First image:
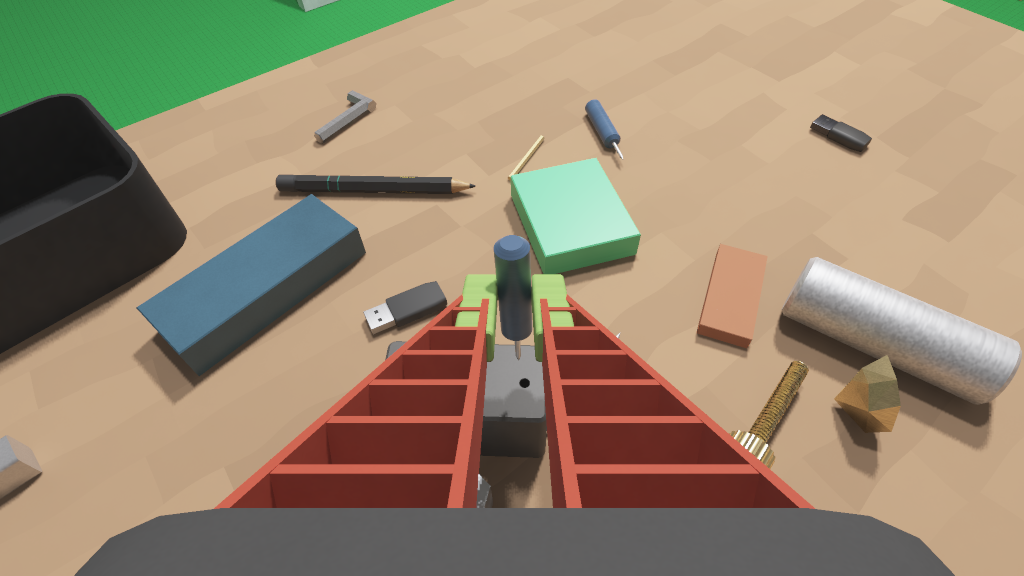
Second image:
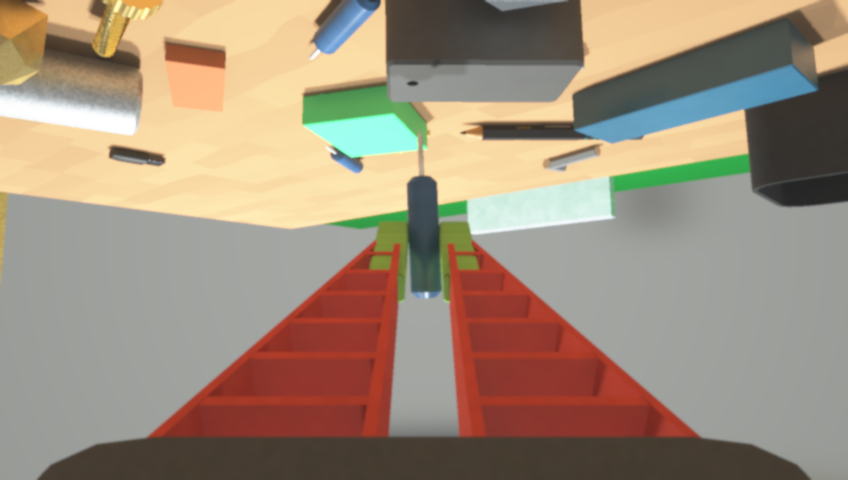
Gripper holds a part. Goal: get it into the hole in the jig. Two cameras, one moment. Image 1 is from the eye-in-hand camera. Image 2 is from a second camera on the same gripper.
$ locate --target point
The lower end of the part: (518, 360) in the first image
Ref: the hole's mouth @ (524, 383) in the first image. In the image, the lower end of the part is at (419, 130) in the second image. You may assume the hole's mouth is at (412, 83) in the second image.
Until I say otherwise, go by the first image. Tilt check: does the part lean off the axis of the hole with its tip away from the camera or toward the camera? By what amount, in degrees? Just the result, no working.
Toward, 6°
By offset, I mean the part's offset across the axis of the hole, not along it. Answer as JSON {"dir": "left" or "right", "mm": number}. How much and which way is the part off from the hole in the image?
{"dir": "left", "mm": 2}
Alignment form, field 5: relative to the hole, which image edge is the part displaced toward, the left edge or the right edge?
Left edge
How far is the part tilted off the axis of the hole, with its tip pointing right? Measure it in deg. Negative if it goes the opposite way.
1
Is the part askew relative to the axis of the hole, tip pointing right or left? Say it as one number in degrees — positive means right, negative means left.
1
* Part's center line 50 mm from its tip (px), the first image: (512, 260)
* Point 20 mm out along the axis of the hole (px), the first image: (524, 356)
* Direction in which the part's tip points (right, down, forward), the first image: [0.04, 0.68, 0.73]
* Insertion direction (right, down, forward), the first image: [0.02, 0.60, 0.80]
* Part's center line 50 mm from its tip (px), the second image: (425, 276)
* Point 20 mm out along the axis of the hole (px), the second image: (413, 139)
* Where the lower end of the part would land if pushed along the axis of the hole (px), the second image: (418, 83)
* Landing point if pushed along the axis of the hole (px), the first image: (519, 382)
